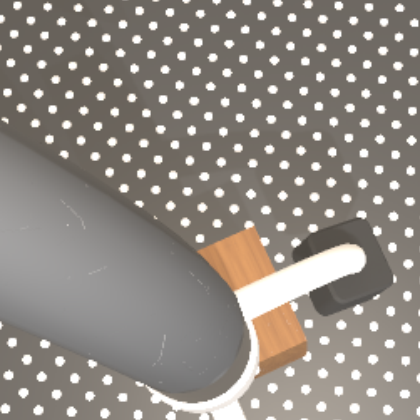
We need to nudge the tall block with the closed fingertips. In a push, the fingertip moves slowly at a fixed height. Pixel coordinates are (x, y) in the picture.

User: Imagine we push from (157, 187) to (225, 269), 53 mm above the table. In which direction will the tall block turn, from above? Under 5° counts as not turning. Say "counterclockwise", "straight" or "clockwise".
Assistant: straight
